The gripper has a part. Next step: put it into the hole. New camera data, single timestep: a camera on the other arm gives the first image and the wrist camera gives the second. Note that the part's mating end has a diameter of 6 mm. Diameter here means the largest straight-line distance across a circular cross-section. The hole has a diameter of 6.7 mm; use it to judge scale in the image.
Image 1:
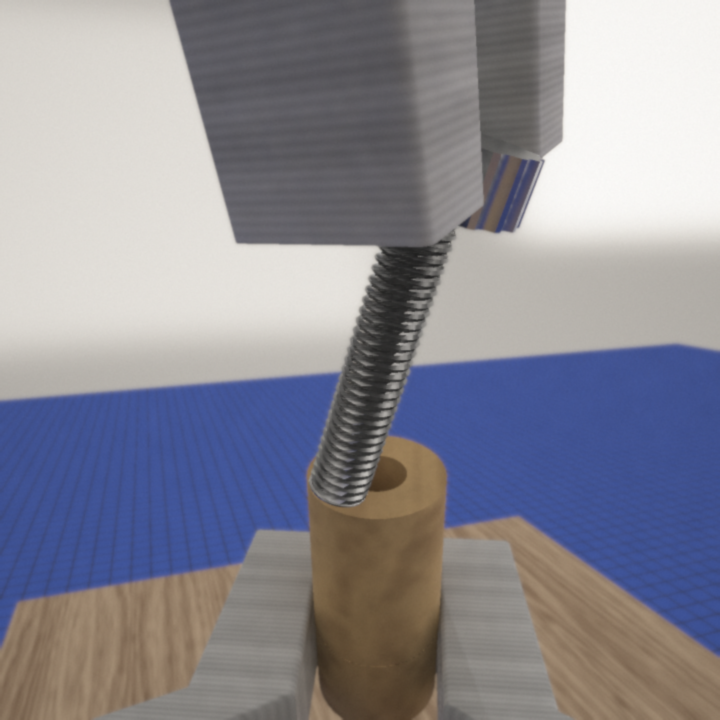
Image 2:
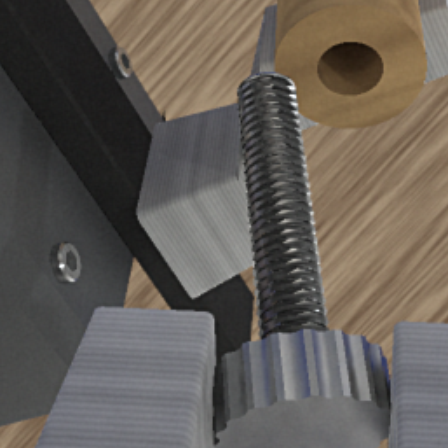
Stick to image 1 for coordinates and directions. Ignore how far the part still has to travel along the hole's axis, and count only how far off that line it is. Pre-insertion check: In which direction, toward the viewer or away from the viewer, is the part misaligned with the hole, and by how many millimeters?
Toward the viewer, 7.4 mm
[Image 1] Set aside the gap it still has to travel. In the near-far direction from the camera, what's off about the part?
It's too near the camera.
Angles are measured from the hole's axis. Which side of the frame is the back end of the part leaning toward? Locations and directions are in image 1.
Right
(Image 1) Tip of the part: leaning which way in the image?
Left
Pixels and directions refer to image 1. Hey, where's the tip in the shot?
(337, 488)
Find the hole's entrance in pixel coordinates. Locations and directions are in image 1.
(376, 472)
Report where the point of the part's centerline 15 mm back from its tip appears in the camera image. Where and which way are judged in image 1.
(380, 355)
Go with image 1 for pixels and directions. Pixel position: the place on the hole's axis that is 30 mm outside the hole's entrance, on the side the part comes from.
(376, 198)
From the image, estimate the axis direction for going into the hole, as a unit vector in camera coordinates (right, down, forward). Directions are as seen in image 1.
[0.01, 0.90, 0.44]
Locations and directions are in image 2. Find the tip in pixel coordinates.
(266, 89)
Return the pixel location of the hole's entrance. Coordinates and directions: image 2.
(350, 69)
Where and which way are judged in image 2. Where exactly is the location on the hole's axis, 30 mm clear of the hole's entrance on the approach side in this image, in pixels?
(361, 296)
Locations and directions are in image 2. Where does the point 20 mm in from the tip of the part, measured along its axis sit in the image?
(287, 270)
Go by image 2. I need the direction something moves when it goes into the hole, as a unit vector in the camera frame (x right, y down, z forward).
[0.02, -0.54, 0.84]
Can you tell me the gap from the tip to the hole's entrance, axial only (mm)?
3.5
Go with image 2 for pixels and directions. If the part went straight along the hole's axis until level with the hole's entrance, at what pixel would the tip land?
(267, 67)
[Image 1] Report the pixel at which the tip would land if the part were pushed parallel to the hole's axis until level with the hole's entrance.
(338, 517)
